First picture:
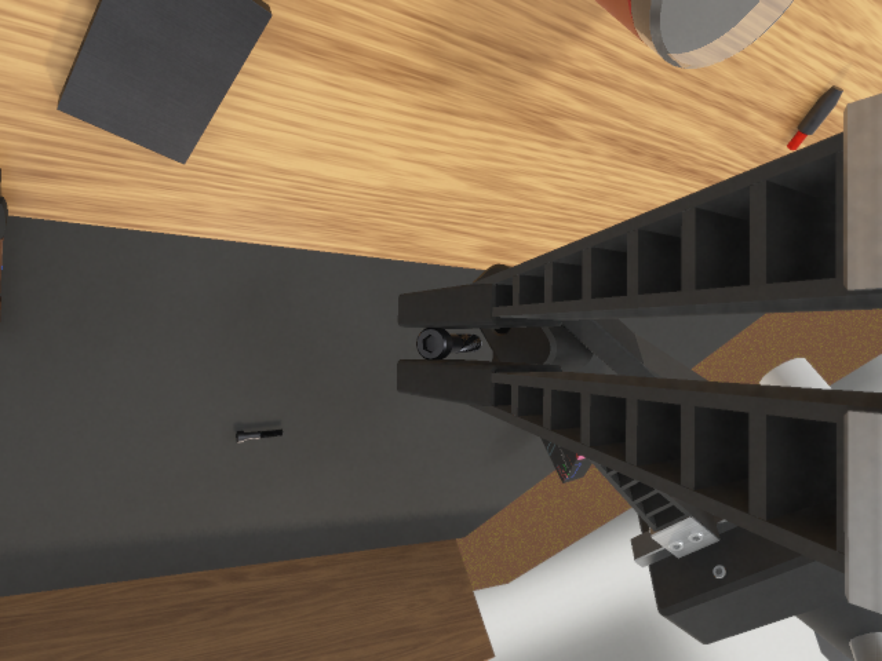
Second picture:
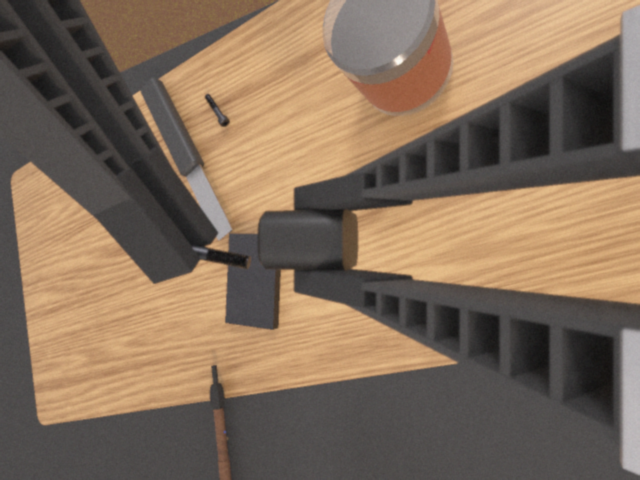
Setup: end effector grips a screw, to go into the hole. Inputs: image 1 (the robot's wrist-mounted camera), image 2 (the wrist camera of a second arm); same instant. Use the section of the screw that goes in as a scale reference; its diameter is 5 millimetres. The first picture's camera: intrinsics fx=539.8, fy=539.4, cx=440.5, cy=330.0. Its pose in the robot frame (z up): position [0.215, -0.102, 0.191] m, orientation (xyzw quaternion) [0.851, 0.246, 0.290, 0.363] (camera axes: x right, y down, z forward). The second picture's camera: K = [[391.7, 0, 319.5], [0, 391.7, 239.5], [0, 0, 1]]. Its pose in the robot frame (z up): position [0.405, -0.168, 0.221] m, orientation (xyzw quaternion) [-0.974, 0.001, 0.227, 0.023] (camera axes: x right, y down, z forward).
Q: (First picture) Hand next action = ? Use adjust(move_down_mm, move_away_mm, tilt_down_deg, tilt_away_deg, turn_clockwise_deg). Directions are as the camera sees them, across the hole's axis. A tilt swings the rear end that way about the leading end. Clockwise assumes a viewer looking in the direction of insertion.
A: adjust(-6.0, -3.0, 0, 14, 0)
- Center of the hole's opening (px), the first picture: (500, 323)
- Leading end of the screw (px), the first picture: (473, 343)
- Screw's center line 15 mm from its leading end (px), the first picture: (453, 343)
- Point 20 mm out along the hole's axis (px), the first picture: (459, 320)
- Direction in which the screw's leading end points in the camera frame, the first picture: [0.41, 0.01, 0.91]
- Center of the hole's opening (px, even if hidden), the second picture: (276, 245)
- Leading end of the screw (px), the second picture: (249, 262)
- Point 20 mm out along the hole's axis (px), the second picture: (223, 245)
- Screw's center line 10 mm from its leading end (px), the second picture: (221, 257)
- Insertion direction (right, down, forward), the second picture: [0.97, 0.00, -0.22]
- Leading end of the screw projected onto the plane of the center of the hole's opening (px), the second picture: (273, 262)
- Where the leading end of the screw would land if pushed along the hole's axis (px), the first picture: (491, 343)
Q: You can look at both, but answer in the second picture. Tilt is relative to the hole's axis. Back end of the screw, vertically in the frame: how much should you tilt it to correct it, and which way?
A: 10.9°, down
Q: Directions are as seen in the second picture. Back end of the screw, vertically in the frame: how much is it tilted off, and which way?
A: 10.9°, up
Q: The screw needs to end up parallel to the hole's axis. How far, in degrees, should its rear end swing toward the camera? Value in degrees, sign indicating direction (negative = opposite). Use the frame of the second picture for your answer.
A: -9.6
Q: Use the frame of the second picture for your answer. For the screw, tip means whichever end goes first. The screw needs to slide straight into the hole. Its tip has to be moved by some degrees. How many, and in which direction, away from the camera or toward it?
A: 9.6 degrees, toward the camera.
